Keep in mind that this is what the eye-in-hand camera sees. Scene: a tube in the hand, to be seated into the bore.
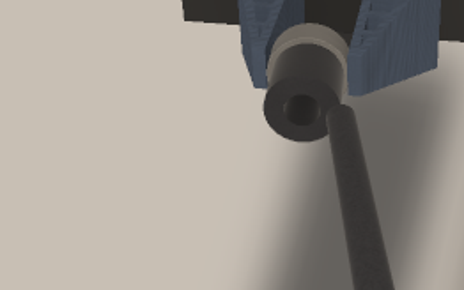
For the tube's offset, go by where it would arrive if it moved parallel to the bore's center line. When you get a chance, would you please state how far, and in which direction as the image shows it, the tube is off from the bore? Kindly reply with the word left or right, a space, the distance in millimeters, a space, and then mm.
right 9.4 mm
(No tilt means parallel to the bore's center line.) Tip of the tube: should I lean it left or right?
Right.
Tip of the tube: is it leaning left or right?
Left.
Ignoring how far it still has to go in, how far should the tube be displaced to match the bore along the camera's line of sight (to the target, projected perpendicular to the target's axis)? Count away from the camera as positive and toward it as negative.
+6.1 mm
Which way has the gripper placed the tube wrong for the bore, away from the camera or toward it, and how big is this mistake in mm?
Toward the camera, 6.1 mm.
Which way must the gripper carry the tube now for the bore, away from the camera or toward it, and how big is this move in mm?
Away from the camera, 6.1 mm.
